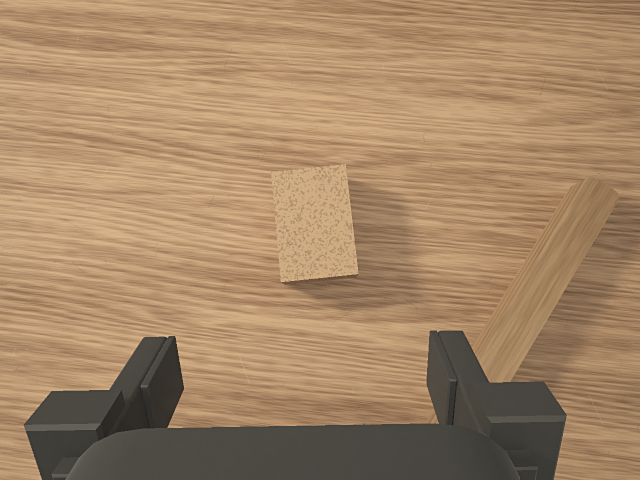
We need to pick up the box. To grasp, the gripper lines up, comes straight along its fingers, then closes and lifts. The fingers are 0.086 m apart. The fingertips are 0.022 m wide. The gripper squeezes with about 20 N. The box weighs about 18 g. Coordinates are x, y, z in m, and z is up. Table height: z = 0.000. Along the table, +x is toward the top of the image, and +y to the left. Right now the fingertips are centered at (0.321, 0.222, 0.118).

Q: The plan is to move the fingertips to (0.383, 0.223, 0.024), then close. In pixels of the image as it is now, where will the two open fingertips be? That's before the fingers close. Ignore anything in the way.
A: (237, 233) and (389, 229)

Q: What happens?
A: It's held firmly, and lifts cleanly.
